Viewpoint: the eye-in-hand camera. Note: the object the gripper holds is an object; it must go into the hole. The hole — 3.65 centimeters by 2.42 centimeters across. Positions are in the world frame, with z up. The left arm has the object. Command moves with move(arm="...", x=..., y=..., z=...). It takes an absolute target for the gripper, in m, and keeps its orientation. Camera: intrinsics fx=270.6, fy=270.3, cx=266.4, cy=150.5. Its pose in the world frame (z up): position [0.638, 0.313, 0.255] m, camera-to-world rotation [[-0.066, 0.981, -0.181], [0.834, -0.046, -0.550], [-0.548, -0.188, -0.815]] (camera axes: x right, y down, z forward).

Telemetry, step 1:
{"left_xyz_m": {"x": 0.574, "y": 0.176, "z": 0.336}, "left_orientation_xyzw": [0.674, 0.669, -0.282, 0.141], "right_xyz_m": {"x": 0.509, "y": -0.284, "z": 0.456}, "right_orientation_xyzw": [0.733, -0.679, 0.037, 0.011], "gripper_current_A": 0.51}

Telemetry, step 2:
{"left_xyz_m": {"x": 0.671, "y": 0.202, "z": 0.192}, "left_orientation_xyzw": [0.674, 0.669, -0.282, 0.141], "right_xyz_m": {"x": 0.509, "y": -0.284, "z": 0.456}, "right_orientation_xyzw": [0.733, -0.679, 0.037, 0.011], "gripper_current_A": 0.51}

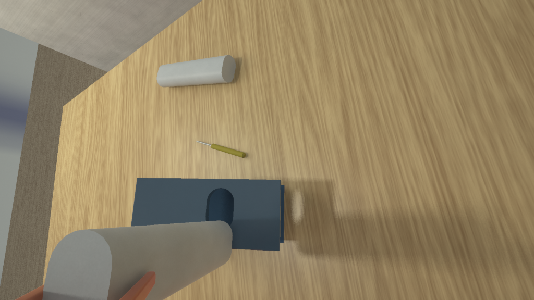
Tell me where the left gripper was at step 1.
{"x": 0.574, "y": 0.176, "z": 0.336}
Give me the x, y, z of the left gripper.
{"x": 0.671, "y": 0.202, "z": 0.192}
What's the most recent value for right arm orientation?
[0.733, -0.679, 0.037, 0.011]
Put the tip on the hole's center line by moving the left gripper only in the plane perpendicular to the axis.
move(arm="left", x=0.644, y=0.200, z=0.192)
